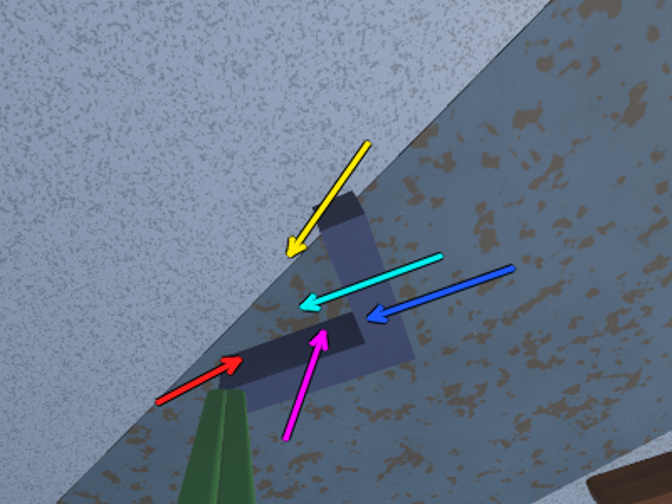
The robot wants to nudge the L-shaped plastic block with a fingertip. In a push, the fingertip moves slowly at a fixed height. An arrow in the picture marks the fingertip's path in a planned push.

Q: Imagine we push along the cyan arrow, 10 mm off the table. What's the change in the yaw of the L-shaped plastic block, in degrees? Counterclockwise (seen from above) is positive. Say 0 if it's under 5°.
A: 27
